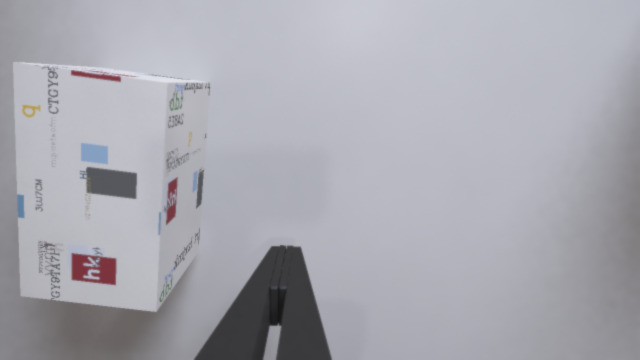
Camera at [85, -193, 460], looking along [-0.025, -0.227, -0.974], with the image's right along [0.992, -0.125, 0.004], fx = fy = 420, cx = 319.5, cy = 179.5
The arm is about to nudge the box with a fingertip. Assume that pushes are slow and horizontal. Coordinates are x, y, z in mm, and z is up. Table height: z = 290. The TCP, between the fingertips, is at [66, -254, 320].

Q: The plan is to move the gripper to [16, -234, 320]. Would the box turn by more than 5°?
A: Yes.
